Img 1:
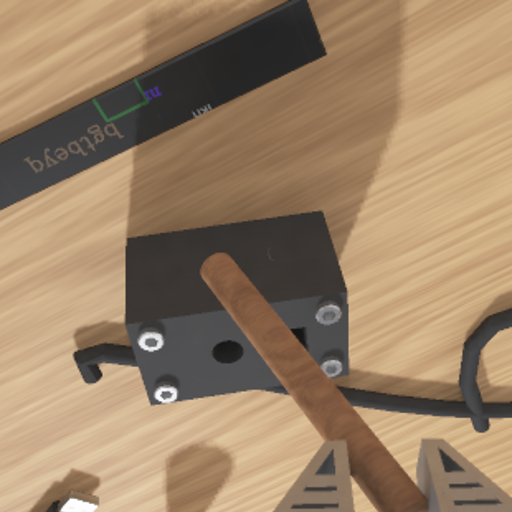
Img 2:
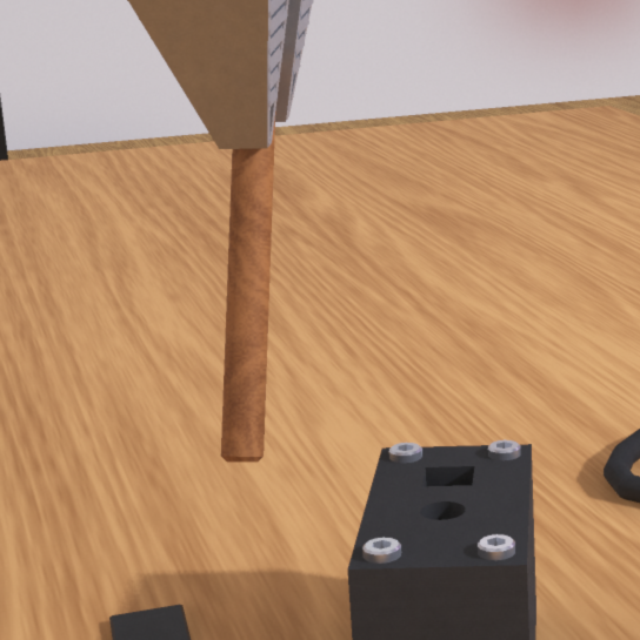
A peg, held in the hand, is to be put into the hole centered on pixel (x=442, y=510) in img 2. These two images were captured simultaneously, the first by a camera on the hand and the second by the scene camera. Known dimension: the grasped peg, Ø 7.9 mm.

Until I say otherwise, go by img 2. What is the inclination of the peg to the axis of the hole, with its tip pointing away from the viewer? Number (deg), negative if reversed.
-20
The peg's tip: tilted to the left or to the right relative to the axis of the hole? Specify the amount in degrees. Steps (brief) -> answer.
Tip at (242, 461)
50 mm back along its center line: (251, 198)
If it were straight, that would be at (219, 201)
The difference has a component of 26.9 px to the right
At about 5.54 px/mm, that's 26.9 / 5.54 = 4.9 mm
Its back end leans asin(4.9 / 50) = 6° that way, so its tip points to the left
=> Left, 6°
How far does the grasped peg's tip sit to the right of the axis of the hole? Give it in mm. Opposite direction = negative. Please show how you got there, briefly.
Tip at (242, 461), hole at (442, 510)
Gap along the axis ≈ 10.5 mm
Pushed straight in, it lands at (246, 513)
Its miss has a component of 196.1 px to the left
Scale that way ≈ 5.35 px/mm
Offset = 196.1 / 5.35 = 36.7 mm
=> -36.7
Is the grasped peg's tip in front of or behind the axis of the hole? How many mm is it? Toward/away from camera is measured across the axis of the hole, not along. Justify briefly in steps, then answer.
Img 2: tip at (242, 461), hole at (442, 510)
Img 1: tip at (214, 265), hole at (227, 352)
Let g be the gap along the axis, d the offset away from img 2's camera, and s the offset to the right in img 2
s ≈ -36.6 mm
In img 2 it looks 11.3 mm out along the axis: 0.92 g + 0.4 d + 0.03 s = 11.3
In img 1 it looks -0.5 mm across the axis (right is positive): 0.98 d + 0.19 s = -0.5
Solving: g = 10.6 mm, d = 6.6 mm
=> Behind, 6.6 mm
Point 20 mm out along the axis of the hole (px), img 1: (234, 406)
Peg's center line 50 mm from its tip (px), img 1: (330, 413)
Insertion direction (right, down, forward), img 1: [-0.15, -0.72, 0.67]
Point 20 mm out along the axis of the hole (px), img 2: (438, 411)
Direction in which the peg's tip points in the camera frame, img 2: [-0.02, 1.00, -0.08]
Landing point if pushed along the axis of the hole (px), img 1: (211, 238)
